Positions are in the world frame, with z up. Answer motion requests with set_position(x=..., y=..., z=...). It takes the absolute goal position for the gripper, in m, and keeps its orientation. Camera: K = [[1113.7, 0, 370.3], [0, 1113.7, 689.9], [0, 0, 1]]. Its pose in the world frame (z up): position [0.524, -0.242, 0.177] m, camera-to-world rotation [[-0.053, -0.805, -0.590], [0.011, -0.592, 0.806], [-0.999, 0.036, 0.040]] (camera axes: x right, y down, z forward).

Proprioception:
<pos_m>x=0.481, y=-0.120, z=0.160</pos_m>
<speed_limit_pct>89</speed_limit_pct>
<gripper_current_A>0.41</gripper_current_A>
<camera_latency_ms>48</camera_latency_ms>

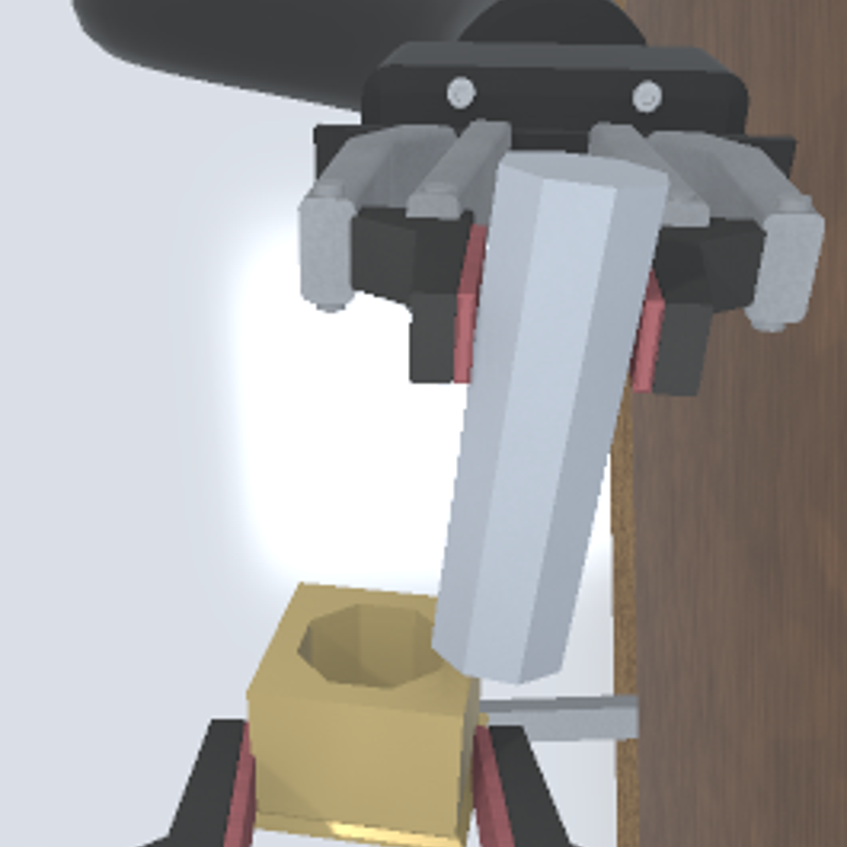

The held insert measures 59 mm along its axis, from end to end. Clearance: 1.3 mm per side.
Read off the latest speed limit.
89%
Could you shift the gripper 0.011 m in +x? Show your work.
Now at x=0.481, y=-0.120, z=0.160
Move by x=0.011, y=0.000, z=0.000
x: 0.481 + 0.011 = 0.492
y: -0.120 + 0.000 = -0.120
z: 0.160 + 0.000 = 0.160
Final answer: set_position(x=0.492, y=-0.120, z=0.160)
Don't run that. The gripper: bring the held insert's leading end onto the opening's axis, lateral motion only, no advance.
set_position(x=0.482, y=-0.117, z=0.177)
